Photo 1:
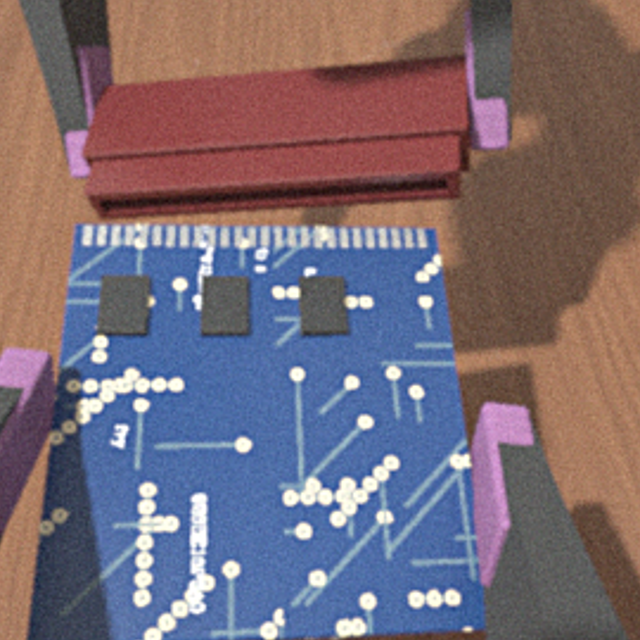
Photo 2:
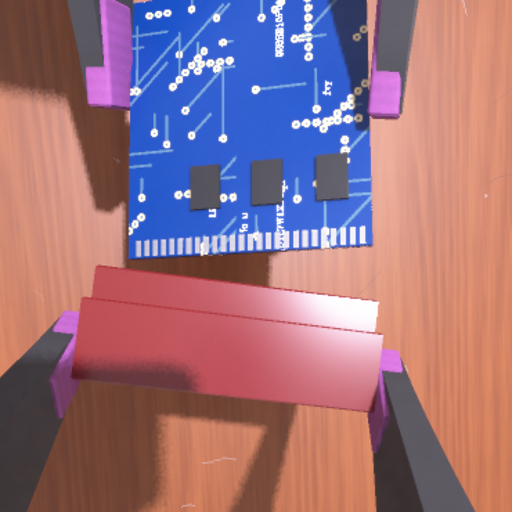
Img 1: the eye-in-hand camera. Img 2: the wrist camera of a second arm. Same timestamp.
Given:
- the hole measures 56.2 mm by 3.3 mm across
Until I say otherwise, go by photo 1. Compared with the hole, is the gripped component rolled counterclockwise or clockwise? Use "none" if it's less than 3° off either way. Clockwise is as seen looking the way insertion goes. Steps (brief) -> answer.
Across its leading end, its midline runs from (81, 226) to (430, 230)
Matched to the hole, that would run from (94, 254) to (432, 201)
So it's rolled about 15° clockwise
Final answer: clockwise
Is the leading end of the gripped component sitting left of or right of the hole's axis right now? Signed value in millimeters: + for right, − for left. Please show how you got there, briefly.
Leading end at (259, 228), hole at (268, 197)
Gap along the axis ≈ 6.9 mm
Pushed straight in, it lands at (265, 194)
Its miss has a component of 3.7 px left
Scale that way ≈ 6.4 px/mm
Offset = 3.7 / 6.4 = 0.6 mm
Final answer: -0.6
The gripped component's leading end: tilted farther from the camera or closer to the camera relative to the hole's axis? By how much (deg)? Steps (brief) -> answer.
If it were straight, the gripped component would be seen about 51° from end-on
It's seen about 52° from end-on
Its rear end leans 52 - 51 = 1° farther from the camera, so its leading end points closer to the camera
Final answer: closer, 1°
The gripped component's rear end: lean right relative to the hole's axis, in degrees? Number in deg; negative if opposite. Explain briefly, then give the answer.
Leading end at (259, 228)
50 mm back along its center line: (265, 549)
If it were straight, that would be at (208, 544)
The difference has a component of 56.5 px right
At about 8.16 px/mm, that's 56.5 / 8.16 = 6.9 mm
Its rear end leans asin(6.9 / 50) = 8° that way, so its leading end points left
Final answer: 8
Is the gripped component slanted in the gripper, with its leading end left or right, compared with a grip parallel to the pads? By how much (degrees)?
left, 8°
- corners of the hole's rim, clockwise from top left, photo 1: (97, 200), (446, 178), (448, 193), (105, 214)
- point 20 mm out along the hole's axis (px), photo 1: (252, 300)
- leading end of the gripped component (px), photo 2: (245, 253)
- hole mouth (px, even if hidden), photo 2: (240, 284)
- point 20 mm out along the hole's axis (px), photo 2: (251, 194)
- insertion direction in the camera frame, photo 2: [-0.12, 0.99, -0.03]
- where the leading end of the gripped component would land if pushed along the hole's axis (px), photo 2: (241, 284)
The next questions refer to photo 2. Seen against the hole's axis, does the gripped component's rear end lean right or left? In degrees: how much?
left, 7°
